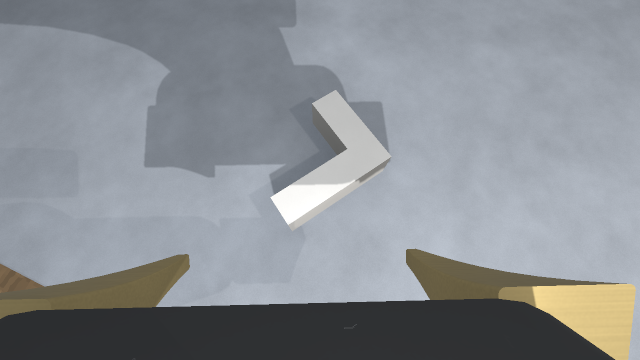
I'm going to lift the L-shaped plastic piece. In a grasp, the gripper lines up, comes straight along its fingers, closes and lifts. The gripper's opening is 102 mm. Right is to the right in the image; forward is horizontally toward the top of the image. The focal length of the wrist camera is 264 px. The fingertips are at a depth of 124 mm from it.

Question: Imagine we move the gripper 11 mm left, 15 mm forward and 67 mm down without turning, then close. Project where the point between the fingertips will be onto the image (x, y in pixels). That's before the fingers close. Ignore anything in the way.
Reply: [290, 241]

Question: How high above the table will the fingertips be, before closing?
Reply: 12 mm

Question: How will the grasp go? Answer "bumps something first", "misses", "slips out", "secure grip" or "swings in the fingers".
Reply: misses
